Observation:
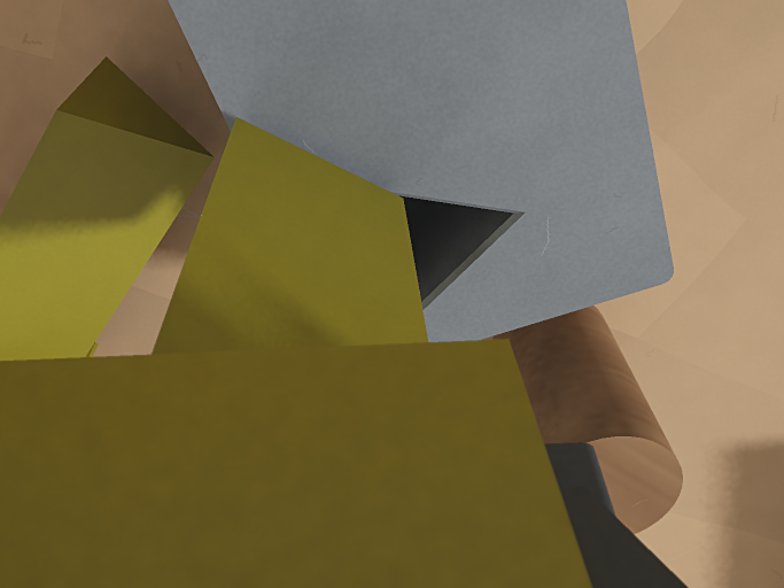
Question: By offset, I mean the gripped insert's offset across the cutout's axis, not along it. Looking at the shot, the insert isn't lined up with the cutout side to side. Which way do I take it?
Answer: Right
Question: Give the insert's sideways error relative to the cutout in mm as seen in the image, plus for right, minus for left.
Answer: -20.6 mm
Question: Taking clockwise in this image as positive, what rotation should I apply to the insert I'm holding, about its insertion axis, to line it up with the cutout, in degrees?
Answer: -18°
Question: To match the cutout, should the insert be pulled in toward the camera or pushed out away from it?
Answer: Pushed out
